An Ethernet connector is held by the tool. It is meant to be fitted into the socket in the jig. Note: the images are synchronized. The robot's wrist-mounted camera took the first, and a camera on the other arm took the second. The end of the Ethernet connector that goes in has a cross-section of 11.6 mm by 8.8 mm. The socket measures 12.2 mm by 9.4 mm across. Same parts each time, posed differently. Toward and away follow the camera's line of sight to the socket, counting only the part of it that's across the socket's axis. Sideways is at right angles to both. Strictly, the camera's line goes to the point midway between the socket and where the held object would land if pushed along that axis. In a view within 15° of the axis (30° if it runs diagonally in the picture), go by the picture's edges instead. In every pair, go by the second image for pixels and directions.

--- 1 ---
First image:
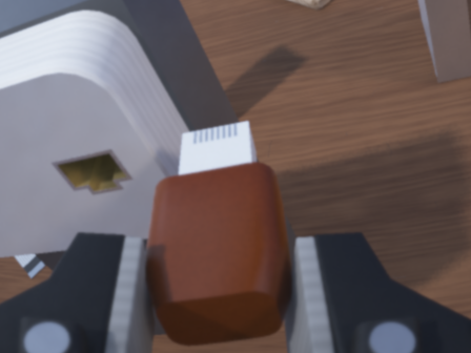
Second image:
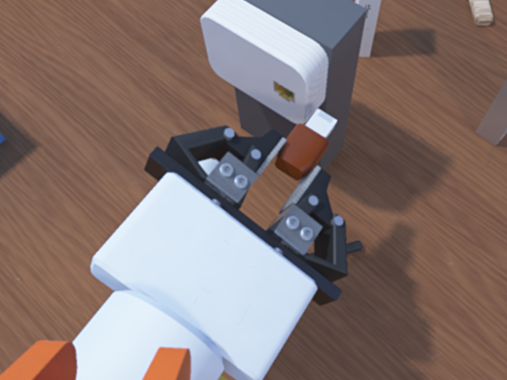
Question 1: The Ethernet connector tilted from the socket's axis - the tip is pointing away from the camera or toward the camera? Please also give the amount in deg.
away, 9.8°
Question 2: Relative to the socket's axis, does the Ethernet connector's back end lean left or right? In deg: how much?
right, 2.2°
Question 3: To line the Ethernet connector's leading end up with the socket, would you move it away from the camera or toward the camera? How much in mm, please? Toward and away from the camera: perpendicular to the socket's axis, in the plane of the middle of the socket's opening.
away, 10.7 mm
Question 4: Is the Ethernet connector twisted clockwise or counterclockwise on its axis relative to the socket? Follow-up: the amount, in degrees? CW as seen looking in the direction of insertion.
clockwise, 7.7°
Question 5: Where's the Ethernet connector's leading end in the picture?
[326, 118]
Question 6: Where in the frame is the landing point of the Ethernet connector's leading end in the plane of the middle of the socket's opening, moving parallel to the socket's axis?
[327, 116]

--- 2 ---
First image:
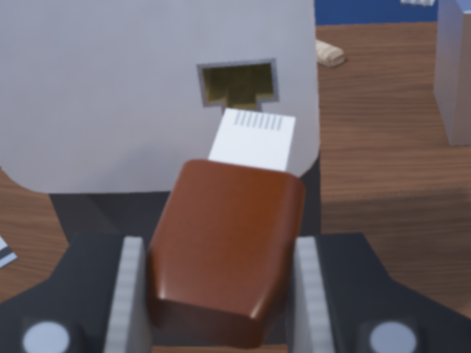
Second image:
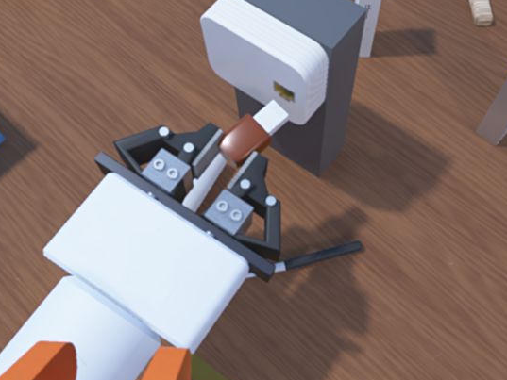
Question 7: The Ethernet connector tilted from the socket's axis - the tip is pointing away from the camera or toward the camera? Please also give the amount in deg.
toward, 10.5°
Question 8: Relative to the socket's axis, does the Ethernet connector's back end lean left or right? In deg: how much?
left, 7.4°
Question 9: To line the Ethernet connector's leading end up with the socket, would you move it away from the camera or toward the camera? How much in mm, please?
toward, 2.9 mm
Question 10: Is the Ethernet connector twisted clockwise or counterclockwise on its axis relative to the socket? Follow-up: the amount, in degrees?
clockwise, 7.0°
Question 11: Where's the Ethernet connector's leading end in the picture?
[281, 109]
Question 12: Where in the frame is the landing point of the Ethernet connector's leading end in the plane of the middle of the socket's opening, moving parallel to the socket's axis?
[289, 100]

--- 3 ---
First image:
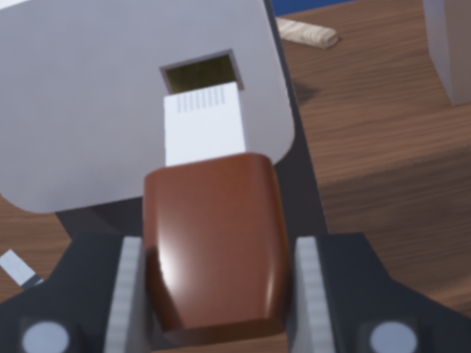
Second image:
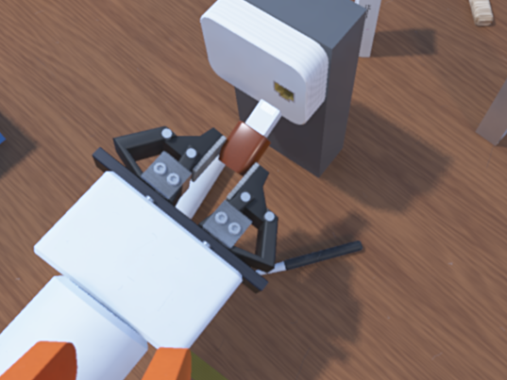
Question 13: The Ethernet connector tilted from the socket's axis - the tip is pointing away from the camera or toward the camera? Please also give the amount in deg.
toward, 18.7°
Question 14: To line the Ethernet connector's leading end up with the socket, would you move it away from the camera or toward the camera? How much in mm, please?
away, 2.9 mm
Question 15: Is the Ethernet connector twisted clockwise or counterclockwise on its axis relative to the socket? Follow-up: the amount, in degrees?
clockwise, 2.5°
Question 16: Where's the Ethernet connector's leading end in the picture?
[272, 106]
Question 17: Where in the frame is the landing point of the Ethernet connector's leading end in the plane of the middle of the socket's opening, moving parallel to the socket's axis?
[286, 90]

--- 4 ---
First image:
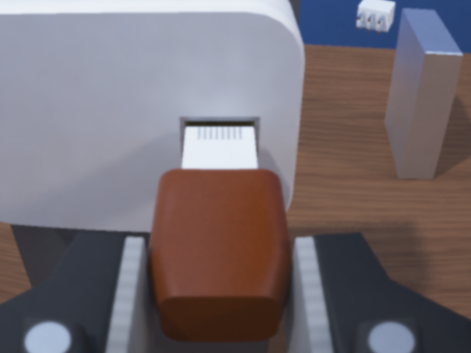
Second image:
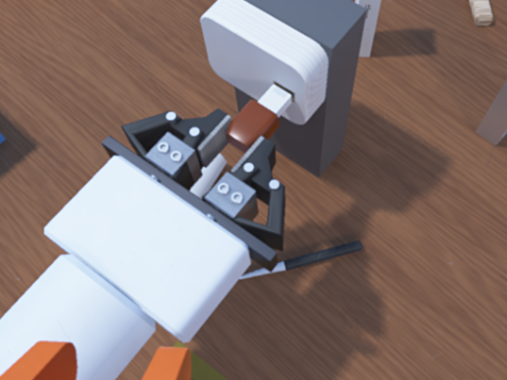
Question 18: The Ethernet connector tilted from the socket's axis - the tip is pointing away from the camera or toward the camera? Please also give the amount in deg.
0.0°
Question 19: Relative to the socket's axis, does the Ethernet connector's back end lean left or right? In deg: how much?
0.0°
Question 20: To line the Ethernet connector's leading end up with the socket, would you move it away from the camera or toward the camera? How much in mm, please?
0.0 mm
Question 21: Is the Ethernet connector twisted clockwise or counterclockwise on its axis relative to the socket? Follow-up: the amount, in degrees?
0.0°
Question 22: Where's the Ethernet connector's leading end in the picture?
[282, 93]
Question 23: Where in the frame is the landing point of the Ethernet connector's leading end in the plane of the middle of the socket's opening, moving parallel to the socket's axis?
[284, 91]

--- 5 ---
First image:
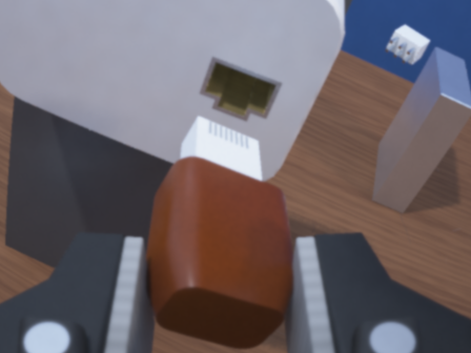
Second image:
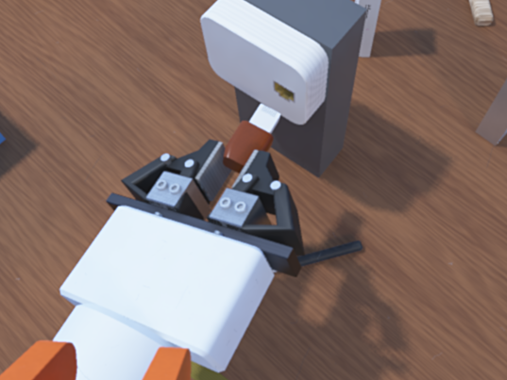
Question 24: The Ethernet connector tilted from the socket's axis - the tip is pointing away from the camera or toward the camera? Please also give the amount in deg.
away, 8.8°
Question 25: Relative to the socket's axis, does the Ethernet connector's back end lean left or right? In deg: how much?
right, 7.8°
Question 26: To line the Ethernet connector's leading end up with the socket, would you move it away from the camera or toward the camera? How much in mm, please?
toward, 3.8 mm
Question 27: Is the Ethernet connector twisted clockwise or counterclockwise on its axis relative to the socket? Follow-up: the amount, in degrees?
clockwise, 9.2°
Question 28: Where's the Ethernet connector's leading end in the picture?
[270, 111]
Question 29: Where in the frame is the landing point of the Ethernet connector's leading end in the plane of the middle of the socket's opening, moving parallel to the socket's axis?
[284, 96]

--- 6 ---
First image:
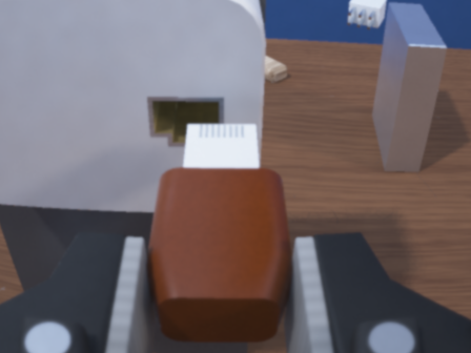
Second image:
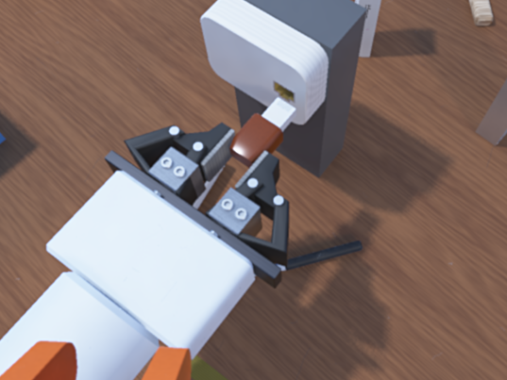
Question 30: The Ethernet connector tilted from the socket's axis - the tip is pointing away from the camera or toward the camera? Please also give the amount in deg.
toward, 1.3°
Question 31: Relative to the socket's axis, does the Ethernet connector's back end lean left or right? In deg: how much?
left, 0.2°
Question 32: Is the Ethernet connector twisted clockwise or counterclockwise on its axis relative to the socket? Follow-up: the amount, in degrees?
0.0°
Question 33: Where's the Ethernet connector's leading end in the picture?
[287, 106]
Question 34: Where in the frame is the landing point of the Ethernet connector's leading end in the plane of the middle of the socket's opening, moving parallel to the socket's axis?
[294, 98]
